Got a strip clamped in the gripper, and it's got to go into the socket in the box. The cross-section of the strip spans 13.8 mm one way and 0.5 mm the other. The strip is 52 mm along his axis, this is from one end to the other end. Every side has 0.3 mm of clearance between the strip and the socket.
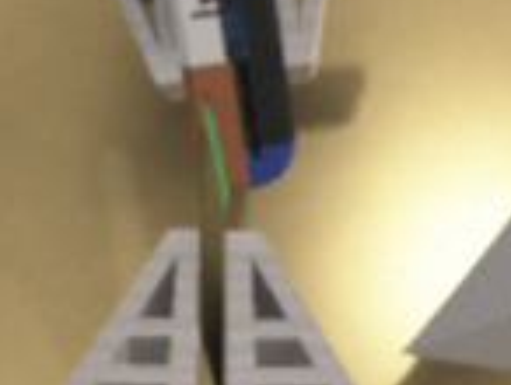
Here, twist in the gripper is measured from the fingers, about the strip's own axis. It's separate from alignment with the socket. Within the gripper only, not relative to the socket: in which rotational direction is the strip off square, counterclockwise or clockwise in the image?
Counterclockwise

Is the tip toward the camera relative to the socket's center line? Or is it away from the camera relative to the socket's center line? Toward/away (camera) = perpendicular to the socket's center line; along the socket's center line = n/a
away

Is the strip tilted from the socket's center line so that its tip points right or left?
left

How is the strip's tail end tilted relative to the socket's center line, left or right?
right

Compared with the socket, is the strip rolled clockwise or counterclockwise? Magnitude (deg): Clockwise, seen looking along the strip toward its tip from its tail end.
2° counterclockwise

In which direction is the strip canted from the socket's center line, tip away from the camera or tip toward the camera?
toward

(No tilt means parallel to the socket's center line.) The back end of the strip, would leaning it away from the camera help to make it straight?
No
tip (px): (216, 133)
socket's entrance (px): (249, 111)
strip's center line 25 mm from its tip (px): (214, 227)
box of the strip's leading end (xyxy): [205, 91, 226, 173]
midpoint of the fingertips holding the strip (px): (213, 286)
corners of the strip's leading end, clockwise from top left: (205, 91), (208, 91), (226, 172), (223, 173)
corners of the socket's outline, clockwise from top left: (237, 64), (245, 62), (259, 157), (252, 158)
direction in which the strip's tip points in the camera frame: [0.01, -0.55, 0.84]
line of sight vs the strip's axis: 28°
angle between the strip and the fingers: 0°
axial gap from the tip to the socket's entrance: 1.3 mm
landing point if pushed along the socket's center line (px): (216, 130)
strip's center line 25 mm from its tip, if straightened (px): (208, 198)
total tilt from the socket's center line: 9°
